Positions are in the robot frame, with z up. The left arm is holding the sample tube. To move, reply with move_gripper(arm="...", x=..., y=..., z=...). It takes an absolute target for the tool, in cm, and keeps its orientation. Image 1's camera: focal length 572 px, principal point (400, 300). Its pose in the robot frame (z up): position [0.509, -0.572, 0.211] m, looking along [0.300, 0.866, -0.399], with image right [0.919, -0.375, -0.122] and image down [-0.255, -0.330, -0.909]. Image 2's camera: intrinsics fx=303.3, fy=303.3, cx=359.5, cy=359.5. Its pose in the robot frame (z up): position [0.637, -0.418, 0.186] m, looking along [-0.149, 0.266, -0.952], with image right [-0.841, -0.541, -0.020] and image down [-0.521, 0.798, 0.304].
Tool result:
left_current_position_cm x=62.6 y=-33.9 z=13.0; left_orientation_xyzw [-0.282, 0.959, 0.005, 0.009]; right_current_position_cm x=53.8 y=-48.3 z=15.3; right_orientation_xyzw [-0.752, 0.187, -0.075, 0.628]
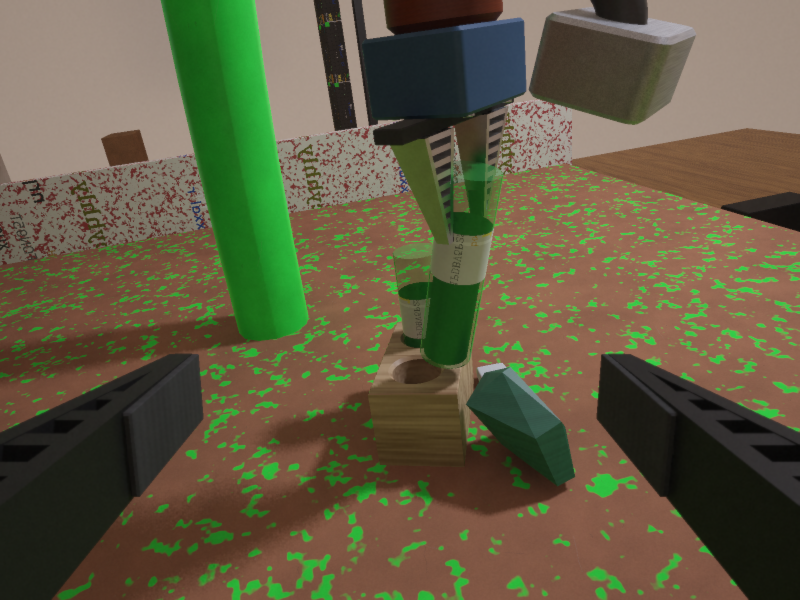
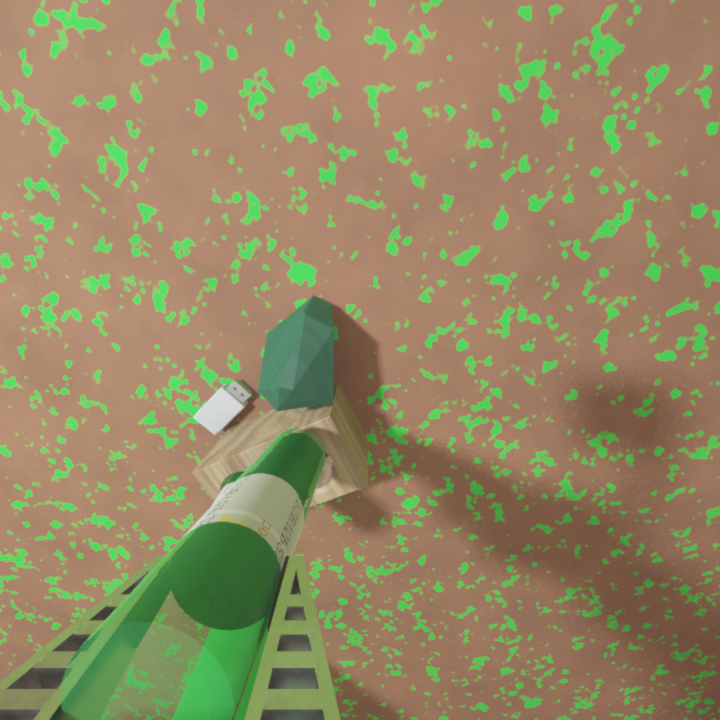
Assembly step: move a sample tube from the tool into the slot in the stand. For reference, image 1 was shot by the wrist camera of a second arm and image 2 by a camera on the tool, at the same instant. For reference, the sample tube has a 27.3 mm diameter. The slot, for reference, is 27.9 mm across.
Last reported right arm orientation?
[-0.752, 0.187, -0.075, 0.628]
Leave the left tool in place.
move_gripper(arm="left", x=62.6, y=-33.9, z=13.0)
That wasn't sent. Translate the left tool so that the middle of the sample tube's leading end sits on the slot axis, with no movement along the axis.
move_gripper(arm="left", x=61.4, y=-32.4, z=13.0)
